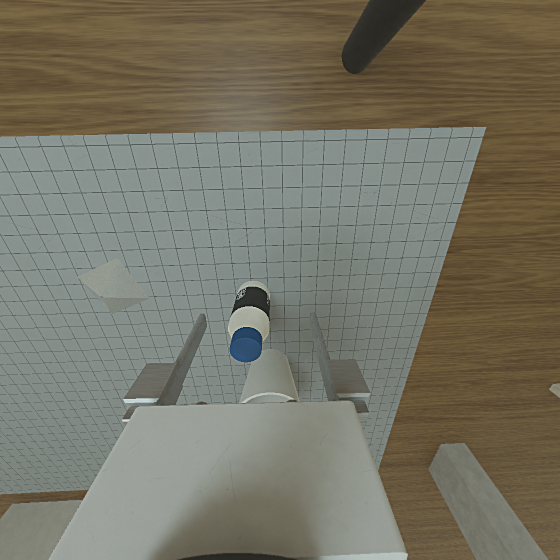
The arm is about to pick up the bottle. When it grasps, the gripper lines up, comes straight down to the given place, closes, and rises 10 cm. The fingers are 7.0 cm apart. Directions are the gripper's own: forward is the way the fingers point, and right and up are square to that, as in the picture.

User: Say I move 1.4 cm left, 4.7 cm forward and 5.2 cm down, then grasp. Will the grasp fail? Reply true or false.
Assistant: false
